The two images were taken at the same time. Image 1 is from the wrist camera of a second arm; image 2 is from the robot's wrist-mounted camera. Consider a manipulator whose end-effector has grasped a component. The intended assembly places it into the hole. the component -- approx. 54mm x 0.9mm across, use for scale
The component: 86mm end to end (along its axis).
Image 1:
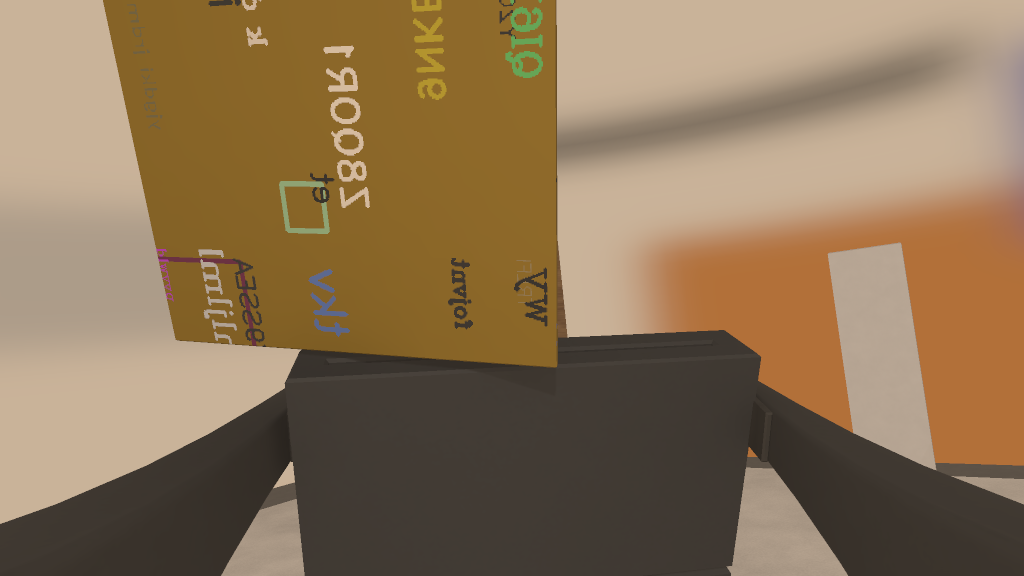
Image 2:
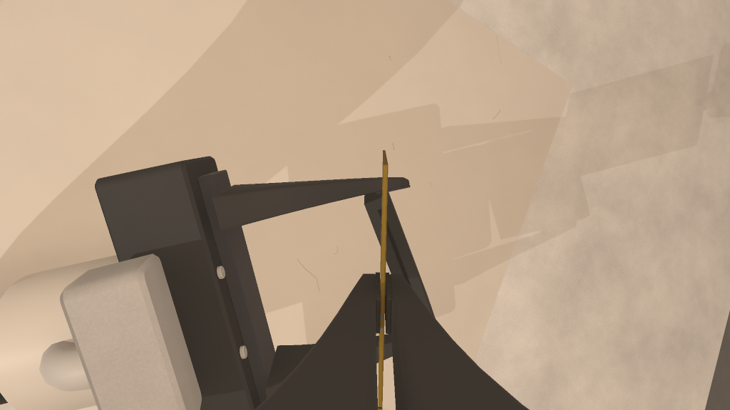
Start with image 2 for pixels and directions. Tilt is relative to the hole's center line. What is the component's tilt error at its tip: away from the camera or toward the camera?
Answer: The tip is off by 2.2° away from the camera.

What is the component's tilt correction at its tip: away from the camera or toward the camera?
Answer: The tip needs 2.2° toward the camera.

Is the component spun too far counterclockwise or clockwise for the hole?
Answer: Clockwise

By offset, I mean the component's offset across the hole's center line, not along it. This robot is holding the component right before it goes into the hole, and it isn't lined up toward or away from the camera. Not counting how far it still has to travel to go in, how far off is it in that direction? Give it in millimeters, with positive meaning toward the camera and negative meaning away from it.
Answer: +23 mm

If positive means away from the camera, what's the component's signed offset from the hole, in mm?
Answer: -23 mm

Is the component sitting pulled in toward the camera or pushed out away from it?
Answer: Pulled in toward the camera, 23 mm.

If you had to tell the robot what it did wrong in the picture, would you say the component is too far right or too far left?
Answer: I'd say it's too far left.

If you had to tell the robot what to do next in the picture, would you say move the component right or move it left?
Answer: I'd say move it right.

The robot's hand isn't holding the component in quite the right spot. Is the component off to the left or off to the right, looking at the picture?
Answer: It's off to the left.
